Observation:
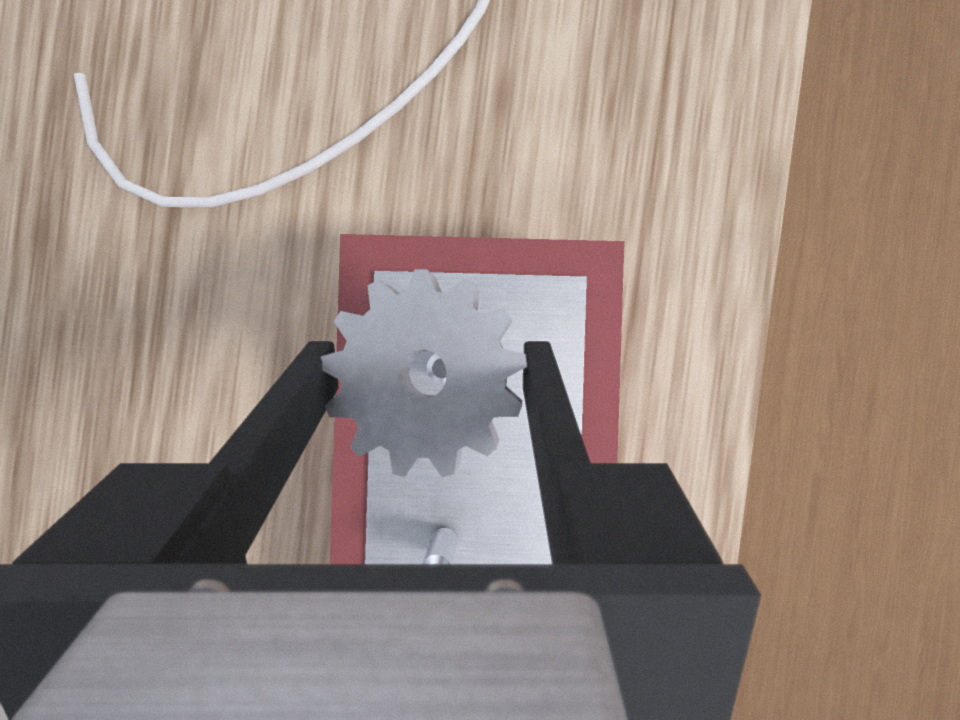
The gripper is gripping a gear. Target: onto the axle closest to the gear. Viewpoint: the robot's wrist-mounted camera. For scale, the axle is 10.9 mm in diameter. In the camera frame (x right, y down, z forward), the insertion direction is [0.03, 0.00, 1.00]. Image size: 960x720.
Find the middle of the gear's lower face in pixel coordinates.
x=431, y=372
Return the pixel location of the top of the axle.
x=442, y=368
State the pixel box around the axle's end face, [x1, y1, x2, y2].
[432, 358, 452, 378]
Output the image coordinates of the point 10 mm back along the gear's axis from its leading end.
x=425, y=373
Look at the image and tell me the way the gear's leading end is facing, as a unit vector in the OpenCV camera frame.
[0.08, 0.00, 1.00]
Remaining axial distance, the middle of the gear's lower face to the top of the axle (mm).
Unclear when looking along the axis: roughly 16 to 36 mm. A side view would settle it.
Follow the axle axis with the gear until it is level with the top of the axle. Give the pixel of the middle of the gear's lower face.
x=442, y=370
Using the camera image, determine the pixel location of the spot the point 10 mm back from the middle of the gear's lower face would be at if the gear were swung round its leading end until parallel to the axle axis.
x=427, y=373
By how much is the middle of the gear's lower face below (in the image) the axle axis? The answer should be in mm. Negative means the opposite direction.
0.8
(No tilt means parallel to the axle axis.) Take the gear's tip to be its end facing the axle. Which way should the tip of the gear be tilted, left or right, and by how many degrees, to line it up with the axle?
Left, 2.9 degrees
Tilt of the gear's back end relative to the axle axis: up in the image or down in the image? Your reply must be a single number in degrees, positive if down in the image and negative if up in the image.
0.2
